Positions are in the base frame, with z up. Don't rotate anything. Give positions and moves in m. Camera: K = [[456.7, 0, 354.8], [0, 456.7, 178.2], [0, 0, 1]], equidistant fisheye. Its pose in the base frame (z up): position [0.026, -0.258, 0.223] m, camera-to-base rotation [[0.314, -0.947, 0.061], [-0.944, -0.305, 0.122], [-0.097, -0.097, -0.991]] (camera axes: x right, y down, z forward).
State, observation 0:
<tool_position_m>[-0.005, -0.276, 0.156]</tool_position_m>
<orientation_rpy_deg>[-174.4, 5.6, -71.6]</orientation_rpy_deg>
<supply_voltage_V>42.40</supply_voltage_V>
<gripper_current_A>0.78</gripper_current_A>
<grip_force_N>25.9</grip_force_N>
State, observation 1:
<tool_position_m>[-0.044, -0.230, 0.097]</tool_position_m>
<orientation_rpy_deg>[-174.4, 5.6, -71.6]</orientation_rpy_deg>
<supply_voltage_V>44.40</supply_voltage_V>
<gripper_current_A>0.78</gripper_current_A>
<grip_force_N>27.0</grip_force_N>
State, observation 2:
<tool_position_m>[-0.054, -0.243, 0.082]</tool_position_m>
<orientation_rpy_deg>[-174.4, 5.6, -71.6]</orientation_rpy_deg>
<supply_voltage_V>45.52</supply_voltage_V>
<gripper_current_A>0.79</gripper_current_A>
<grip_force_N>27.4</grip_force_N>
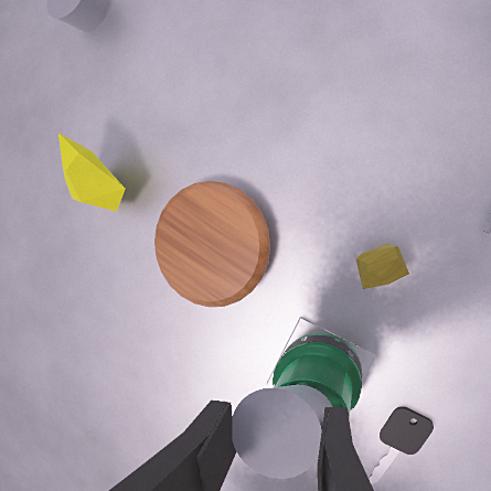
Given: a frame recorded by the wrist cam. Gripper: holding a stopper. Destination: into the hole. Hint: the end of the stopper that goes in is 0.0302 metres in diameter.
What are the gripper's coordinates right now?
[-0.054, -0.243, 0.082]

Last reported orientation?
[-174.4, 5.6, -71.6]

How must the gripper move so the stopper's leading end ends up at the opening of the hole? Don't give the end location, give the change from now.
[0.000, -0.002, -0.005]
